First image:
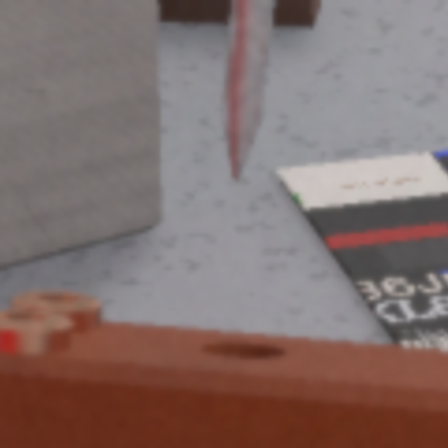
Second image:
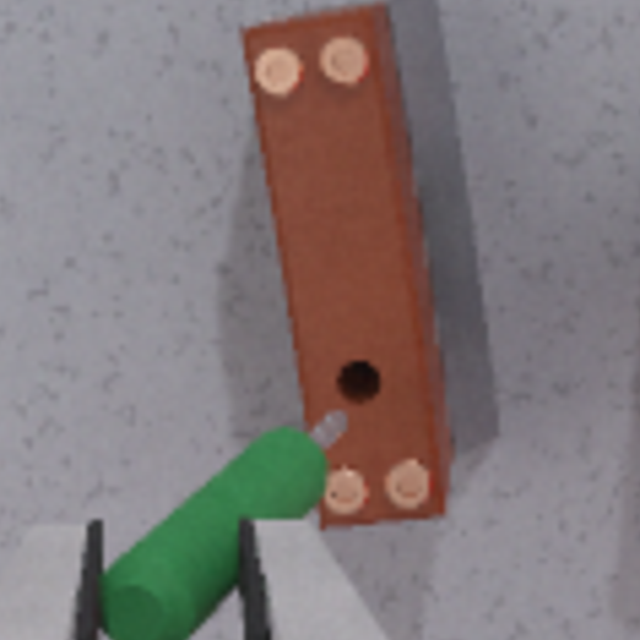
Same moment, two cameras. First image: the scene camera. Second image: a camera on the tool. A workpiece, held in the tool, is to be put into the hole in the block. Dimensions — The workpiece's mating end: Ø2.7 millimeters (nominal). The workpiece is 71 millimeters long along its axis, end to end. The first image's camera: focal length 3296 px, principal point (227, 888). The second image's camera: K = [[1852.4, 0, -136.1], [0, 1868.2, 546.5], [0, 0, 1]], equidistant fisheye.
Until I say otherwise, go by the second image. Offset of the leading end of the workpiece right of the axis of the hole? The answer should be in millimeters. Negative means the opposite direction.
-1
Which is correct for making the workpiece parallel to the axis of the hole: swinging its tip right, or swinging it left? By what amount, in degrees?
Left, 11°
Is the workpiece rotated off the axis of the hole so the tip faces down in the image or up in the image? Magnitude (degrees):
Up, 2°
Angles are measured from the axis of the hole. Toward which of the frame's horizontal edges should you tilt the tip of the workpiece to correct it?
Toward the bottom edge
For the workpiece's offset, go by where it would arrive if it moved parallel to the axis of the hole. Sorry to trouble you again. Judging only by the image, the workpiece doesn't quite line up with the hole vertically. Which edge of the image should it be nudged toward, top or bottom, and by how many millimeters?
Top, 1 mm
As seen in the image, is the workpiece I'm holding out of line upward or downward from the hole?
downward
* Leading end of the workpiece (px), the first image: (235, 180)
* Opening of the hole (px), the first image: (243, 350)
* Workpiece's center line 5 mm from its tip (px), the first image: (243, 102)
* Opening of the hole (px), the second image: (359, 382)
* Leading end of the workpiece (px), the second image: (346, 413)
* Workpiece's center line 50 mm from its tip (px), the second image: (212, 542)
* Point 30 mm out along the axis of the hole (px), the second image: (340, 443)
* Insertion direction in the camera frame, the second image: [0.32, -0.31, 0.89]
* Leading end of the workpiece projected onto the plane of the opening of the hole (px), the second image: (352, 392)
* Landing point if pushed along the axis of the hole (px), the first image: (227, 346)
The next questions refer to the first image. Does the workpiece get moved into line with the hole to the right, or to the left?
right
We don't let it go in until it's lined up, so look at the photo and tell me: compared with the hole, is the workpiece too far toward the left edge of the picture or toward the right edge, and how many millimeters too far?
Toward the left edge, 1 mm
